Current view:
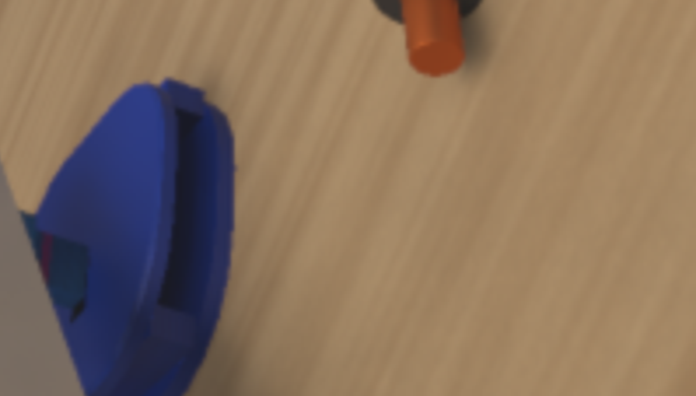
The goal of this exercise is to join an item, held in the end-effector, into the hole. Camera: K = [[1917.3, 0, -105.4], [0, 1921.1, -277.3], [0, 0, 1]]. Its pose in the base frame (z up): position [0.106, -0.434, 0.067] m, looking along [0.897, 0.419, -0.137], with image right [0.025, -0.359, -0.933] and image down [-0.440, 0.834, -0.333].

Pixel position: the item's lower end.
(80, 277)
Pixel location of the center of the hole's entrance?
(79, 289)
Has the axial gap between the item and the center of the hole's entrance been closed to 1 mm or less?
yes
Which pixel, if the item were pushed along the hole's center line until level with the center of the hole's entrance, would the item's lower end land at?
(81, 278)
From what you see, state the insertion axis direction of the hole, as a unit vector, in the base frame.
[0.00, 0.00, -1.00]
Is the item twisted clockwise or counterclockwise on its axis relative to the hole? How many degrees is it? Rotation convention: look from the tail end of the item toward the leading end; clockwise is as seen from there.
Unclear from this view: probably between 4° clockwise and 25° counterclockwise. A closer look or another angle would help.
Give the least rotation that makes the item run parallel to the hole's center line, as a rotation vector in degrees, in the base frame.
[0, 0, 0]
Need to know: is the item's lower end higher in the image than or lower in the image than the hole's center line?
higher
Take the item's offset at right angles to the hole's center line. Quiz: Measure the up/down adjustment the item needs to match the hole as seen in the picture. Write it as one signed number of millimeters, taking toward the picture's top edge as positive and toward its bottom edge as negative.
-1 mm
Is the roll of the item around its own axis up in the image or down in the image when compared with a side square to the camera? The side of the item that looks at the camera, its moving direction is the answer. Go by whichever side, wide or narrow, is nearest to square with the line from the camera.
up
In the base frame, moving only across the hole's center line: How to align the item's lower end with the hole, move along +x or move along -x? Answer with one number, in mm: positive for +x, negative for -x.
-1
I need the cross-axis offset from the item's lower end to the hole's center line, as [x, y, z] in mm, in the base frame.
[-0.9, 0.6, 0.0]
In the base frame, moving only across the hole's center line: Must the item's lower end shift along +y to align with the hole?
yes
